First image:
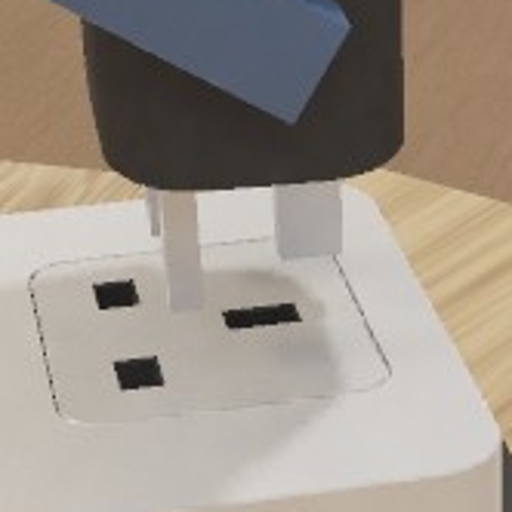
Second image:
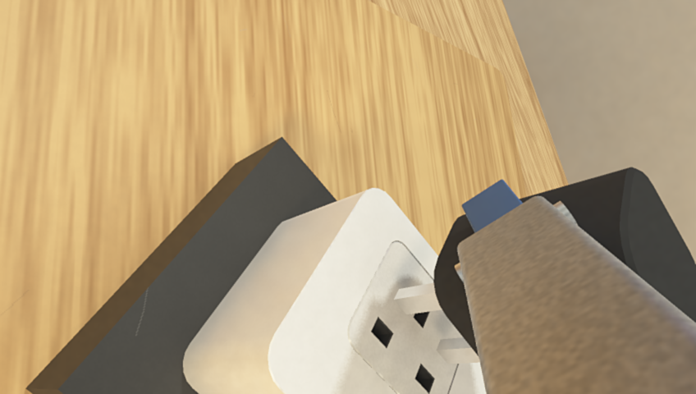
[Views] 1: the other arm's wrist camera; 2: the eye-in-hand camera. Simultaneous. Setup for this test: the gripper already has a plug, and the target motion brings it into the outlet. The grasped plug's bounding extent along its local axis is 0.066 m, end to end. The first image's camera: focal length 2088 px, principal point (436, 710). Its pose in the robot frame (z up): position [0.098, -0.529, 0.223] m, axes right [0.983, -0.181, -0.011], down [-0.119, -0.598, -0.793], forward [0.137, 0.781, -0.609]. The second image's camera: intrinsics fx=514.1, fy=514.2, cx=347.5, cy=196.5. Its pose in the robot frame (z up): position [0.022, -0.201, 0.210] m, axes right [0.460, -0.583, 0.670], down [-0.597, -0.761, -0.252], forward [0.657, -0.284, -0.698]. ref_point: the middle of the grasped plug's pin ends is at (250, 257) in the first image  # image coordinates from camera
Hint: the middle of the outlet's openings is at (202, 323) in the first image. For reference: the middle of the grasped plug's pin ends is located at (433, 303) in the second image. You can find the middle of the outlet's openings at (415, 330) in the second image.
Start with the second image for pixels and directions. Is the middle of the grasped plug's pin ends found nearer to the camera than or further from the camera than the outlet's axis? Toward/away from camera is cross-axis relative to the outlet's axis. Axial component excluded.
further
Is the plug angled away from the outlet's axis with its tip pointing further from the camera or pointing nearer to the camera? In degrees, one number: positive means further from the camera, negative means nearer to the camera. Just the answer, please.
-1
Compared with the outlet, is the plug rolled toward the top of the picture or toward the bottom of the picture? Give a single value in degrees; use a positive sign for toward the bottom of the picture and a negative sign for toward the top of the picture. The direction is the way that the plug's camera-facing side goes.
-2
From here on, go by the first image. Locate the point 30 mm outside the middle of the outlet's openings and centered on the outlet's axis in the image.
(182, 92)
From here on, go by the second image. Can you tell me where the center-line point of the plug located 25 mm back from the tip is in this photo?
(505, 292)
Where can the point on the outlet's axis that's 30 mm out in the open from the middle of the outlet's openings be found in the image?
(500, 322)
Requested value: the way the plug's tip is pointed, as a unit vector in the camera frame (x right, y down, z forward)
[-0.68, 0.26, 0.69]
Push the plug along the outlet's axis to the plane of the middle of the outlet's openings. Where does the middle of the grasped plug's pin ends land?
(416, 305)
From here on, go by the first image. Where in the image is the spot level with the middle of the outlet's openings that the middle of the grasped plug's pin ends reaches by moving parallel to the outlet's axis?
(253, 305)
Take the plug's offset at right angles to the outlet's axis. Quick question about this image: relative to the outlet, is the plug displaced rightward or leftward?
It's displaced rightward.
